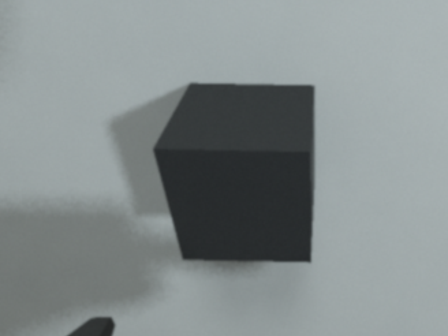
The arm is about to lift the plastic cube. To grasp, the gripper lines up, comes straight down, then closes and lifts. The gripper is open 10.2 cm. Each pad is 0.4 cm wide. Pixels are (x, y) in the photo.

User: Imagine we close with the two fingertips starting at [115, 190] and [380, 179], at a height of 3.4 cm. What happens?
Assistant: It's held firmly, and lifts cleanly.
